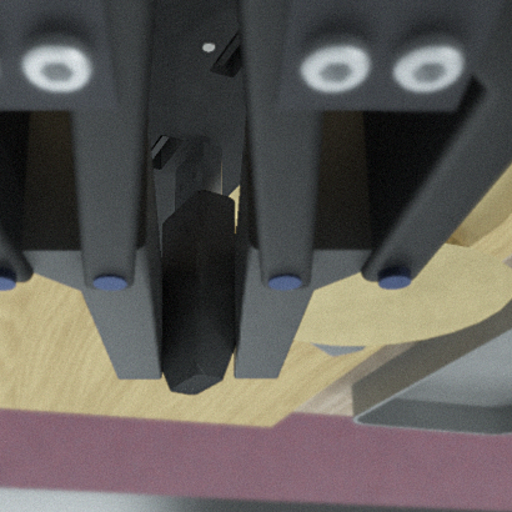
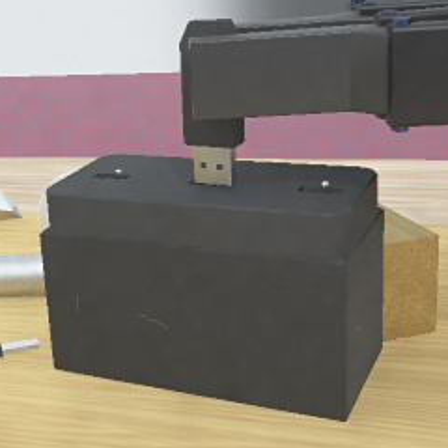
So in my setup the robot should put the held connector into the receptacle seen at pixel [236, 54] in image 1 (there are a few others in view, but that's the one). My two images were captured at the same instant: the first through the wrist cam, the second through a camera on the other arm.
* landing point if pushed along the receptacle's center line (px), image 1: (198, 149)
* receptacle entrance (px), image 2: (320, 189)
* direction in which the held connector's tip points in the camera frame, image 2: [0.08, 0.95, 0.30]
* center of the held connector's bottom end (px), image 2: (215, 182)
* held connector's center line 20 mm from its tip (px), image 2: (213, 117)
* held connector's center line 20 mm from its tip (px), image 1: (197, 248)
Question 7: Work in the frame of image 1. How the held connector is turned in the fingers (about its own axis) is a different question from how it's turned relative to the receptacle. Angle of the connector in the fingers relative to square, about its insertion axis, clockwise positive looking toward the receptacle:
+28°
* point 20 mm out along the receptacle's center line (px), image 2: (319, 122)
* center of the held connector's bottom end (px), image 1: (198, 158)
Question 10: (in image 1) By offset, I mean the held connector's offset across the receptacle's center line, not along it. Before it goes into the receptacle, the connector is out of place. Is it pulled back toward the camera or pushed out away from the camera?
Pushed out
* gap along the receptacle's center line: 2 mm
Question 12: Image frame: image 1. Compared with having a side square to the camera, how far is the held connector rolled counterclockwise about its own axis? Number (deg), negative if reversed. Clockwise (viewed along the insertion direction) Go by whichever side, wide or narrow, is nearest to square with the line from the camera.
-28
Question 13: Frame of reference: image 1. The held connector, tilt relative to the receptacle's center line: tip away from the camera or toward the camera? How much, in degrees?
away, 1°
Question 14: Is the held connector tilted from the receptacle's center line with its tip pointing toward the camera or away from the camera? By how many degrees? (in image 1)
away, 1°
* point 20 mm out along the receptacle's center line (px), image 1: (238, 156)
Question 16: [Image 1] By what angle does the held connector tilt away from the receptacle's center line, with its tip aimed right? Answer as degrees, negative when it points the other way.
1
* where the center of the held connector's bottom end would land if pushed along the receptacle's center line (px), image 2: (215, 189)
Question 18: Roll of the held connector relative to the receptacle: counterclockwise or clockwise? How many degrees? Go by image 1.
clockwise, 4°
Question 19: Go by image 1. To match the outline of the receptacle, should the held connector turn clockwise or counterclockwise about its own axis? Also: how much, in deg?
counterclockwise, 4°
